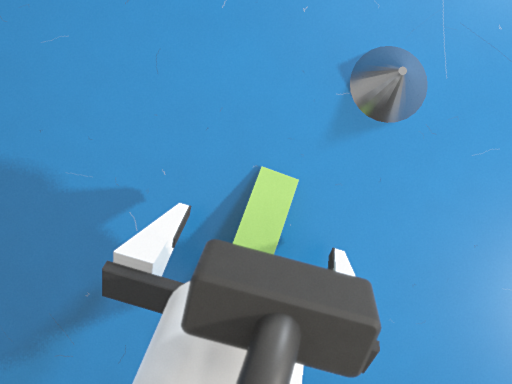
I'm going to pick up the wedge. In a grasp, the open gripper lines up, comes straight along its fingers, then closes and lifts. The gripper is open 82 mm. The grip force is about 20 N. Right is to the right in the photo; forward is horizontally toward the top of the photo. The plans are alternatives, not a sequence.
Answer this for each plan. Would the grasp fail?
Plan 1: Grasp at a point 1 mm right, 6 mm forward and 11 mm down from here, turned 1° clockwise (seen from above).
Yes
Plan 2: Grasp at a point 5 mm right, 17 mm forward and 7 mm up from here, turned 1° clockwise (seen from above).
Yes
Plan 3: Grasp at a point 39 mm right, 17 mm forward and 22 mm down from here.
Yes
